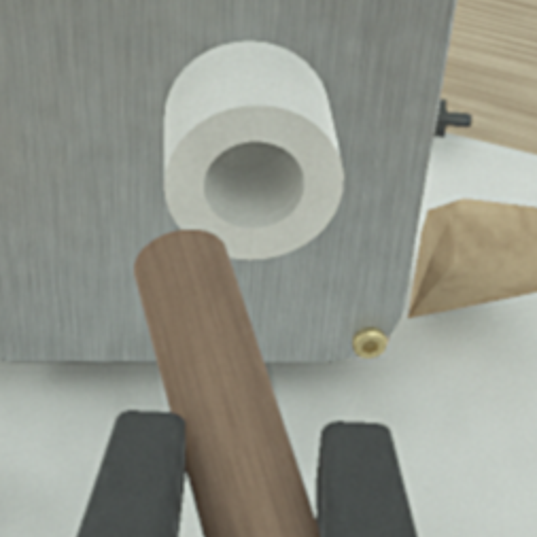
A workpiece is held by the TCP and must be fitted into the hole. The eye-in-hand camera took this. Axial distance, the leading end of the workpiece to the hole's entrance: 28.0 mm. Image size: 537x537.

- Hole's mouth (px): (254,186)
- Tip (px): (180,262)
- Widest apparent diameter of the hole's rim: 101 px
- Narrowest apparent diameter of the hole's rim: 87 px
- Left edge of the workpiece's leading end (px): (133,272)
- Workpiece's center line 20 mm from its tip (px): (222,404)
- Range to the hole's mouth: 15.7 cm
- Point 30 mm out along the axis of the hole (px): (268,322)
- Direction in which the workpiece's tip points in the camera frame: [-0.25, -0.78, 0.57]
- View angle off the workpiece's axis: 50°
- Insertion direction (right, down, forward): [-0.05, -0.65, 0.76]
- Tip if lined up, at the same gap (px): (267,311)
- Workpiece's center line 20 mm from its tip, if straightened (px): (182,378)
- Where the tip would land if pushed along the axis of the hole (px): (179,139)
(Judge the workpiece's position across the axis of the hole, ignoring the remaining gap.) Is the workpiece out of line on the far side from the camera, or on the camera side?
On the camera side, 8 mm.
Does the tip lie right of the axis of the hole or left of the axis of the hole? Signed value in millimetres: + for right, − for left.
-10
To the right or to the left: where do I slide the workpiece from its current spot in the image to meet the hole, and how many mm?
To the right, 10 mm
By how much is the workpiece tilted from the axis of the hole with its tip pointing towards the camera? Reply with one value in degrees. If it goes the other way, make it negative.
14
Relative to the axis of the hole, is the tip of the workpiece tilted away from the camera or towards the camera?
Towards
